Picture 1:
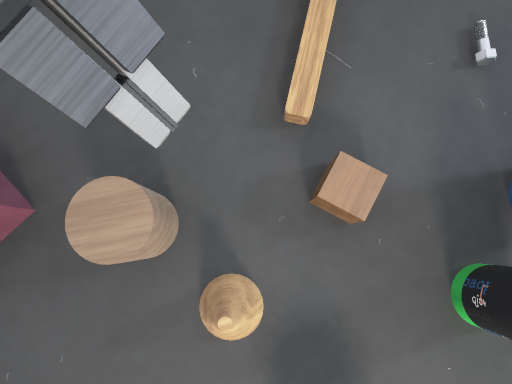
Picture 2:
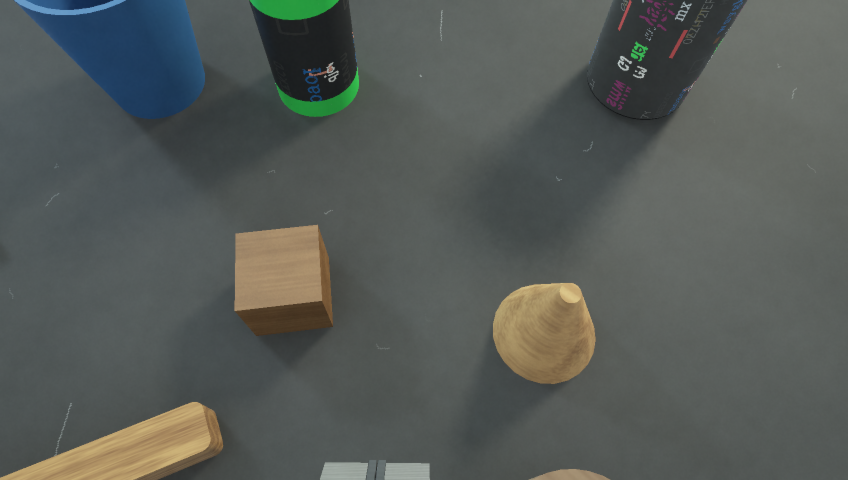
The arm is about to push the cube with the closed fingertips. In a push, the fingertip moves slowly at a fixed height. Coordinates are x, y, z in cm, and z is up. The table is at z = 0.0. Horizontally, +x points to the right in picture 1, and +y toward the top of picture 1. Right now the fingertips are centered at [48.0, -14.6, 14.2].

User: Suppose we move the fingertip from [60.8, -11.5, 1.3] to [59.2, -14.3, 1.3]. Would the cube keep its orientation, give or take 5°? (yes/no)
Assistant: no
